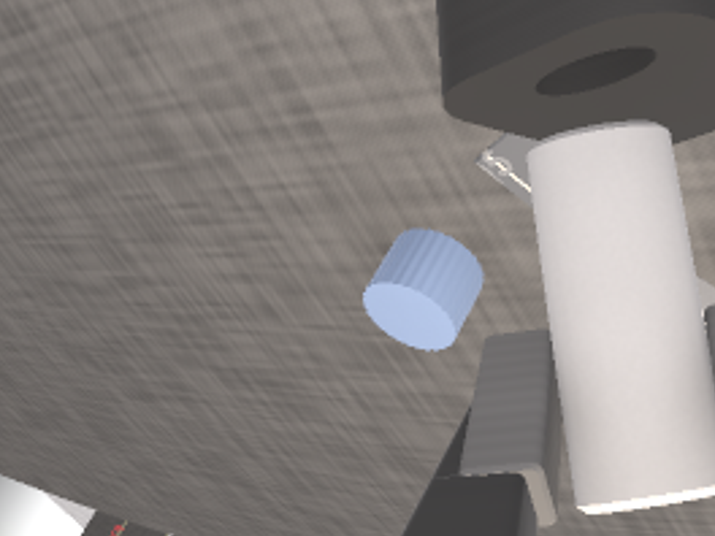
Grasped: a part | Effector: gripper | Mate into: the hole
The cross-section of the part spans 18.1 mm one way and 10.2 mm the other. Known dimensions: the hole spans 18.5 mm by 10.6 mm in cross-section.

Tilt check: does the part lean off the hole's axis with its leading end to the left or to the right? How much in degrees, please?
left, 1°

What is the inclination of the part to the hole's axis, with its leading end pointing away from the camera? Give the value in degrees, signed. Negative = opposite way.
+2

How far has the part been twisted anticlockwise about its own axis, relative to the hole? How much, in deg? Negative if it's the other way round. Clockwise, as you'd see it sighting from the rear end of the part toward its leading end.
-31

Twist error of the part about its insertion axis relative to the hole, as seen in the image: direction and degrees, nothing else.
clockwise 31°

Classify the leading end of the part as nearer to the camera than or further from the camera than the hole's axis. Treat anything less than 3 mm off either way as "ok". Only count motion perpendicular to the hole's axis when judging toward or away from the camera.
ok
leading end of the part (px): (596, 136)
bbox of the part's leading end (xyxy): [534, 120, 658, 150]
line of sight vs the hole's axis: 69°
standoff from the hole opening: 9 mm
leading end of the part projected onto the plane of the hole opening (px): (587, 69)
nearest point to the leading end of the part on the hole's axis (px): (603, 138)
